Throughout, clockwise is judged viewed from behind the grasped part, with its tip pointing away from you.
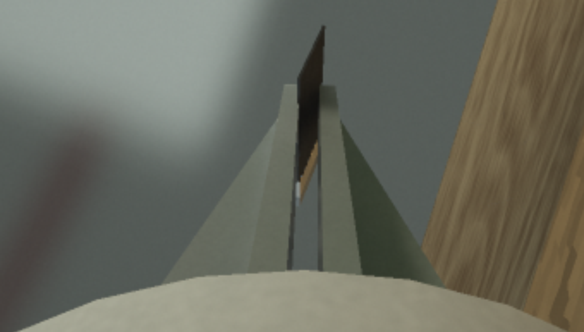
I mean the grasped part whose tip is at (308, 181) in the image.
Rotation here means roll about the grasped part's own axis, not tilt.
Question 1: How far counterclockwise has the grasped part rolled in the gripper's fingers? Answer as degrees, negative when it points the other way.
-19
